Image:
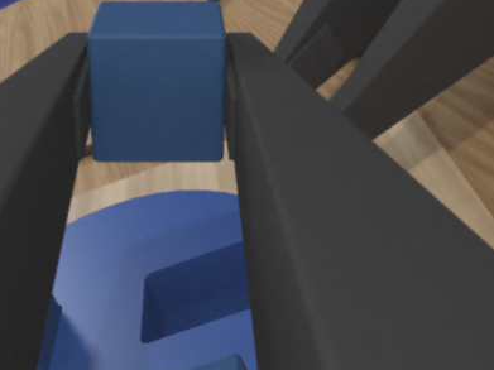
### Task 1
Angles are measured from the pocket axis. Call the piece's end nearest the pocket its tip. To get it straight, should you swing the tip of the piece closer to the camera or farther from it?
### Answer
closer
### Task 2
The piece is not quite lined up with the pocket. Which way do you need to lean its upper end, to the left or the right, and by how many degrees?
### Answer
To the left, 21°
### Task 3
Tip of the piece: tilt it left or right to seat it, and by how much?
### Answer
Right by 21°
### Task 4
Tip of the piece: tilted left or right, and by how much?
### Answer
Left by 21°
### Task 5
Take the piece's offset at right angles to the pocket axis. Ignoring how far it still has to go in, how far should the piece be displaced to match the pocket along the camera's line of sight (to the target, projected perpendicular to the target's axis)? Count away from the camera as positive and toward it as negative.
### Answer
+3.1 mm
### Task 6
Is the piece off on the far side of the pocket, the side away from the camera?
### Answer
No
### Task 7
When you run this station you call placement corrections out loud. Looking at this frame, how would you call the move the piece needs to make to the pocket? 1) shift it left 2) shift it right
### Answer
1
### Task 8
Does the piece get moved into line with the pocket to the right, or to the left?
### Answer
left
